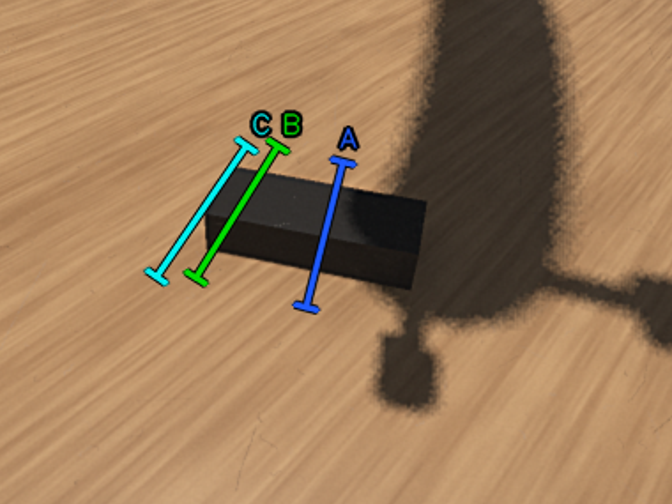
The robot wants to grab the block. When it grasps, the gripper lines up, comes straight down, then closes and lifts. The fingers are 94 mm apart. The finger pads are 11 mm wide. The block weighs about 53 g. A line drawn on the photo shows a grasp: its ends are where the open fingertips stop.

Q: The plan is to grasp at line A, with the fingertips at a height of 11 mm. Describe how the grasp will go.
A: It's held firmly, and lifts cleanly.
